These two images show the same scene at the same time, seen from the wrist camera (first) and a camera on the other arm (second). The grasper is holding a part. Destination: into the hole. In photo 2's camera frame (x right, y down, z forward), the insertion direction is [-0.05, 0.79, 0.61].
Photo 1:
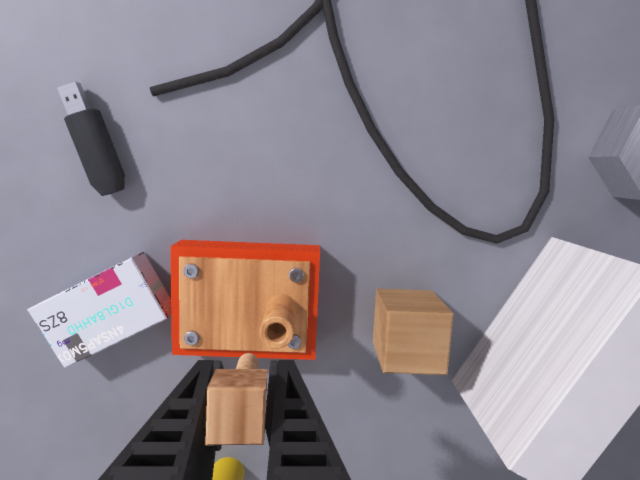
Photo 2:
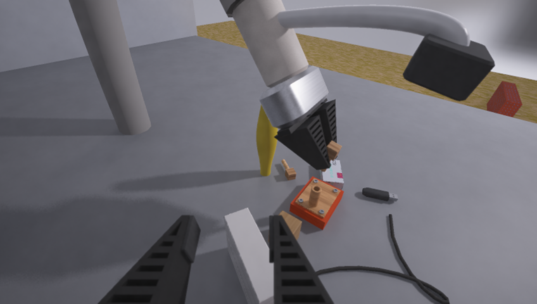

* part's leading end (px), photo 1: (248, 363)
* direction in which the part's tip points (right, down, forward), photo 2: [-0.14, 0.68, 0.72]
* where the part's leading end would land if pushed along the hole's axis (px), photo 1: (258, 330)
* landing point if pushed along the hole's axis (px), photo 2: (319, 185)
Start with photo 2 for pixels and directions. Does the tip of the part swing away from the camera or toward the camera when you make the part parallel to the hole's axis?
toward
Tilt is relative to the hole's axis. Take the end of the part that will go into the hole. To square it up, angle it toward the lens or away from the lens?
Toward the lens
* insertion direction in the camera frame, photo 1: [-0.02, -0.17, 0.98]
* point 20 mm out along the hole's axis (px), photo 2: (319, 176)
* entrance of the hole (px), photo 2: (316, 188)
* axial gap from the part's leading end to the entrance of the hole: 26 mm
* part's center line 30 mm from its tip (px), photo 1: (239, 400)
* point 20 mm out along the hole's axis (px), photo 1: (271, 357)
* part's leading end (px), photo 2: (323, 169)
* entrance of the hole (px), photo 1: (276, 333)
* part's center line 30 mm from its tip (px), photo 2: (331, 152)
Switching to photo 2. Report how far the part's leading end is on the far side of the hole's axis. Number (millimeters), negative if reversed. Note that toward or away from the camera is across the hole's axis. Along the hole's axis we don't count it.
6
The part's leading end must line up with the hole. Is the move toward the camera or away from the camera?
toward
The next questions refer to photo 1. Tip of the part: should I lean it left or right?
Right.
